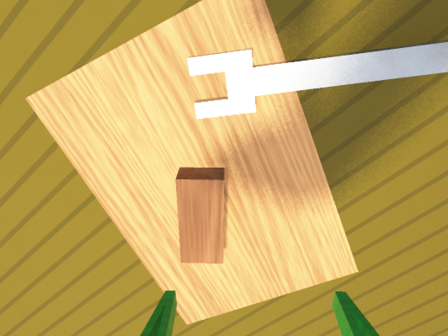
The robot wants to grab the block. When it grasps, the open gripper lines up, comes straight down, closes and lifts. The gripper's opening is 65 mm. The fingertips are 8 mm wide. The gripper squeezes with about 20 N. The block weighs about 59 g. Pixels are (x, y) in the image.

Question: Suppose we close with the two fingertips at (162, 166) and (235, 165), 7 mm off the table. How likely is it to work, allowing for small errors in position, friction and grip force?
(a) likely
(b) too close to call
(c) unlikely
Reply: b
